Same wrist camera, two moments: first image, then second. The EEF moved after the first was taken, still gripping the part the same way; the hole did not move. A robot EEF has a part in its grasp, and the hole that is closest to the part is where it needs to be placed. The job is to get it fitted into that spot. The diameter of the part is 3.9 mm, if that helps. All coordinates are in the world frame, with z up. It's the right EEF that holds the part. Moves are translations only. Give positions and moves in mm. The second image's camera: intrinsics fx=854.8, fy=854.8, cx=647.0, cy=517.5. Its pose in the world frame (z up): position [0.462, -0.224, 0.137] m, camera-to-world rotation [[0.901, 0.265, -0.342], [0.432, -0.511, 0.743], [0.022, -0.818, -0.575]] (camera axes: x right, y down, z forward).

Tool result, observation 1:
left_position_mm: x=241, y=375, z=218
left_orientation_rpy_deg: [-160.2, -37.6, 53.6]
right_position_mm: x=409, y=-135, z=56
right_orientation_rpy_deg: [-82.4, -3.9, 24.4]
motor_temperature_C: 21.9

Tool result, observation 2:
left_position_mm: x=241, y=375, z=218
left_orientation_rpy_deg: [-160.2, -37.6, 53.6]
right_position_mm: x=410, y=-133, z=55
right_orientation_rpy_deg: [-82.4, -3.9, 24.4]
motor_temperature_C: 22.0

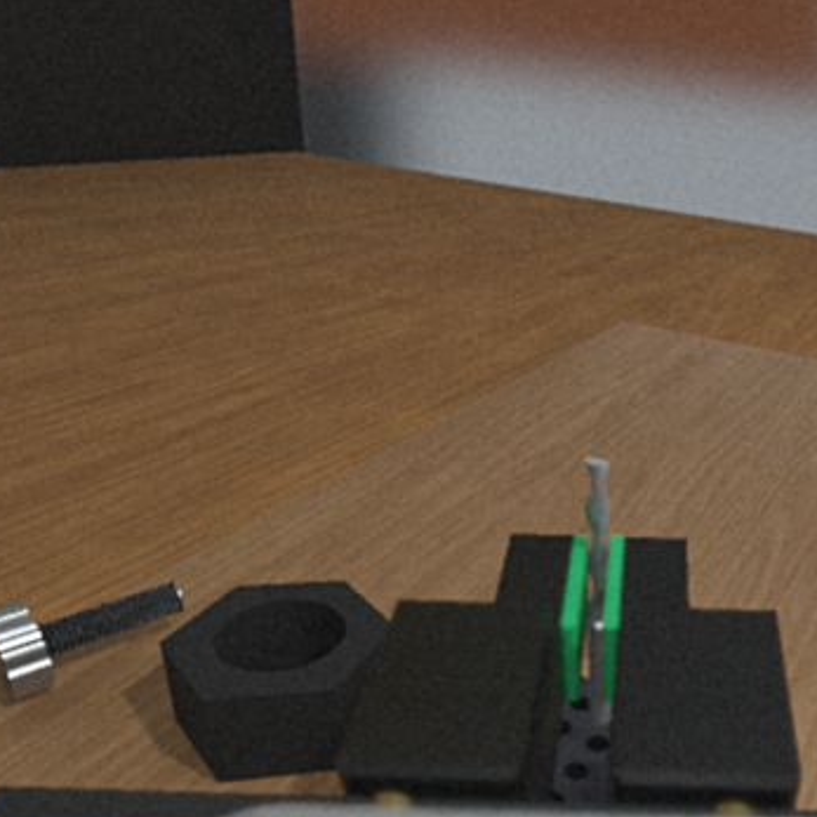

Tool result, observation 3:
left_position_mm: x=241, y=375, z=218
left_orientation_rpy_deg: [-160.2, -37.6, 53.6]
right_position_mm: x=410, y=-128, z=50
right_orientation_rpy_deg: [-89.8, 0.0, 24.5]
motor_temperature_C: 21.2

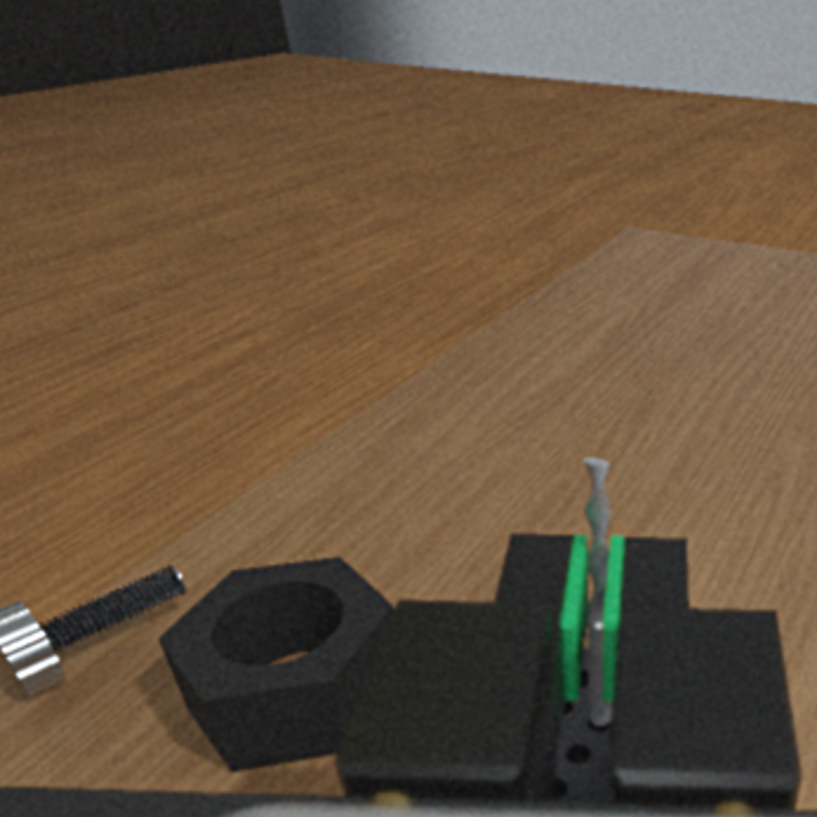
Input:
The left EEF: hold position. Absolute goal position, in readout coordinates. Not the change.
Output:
x=241, y=375, z=218
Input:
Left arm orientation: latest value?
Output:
[-160.2, -37.6, 53.6]
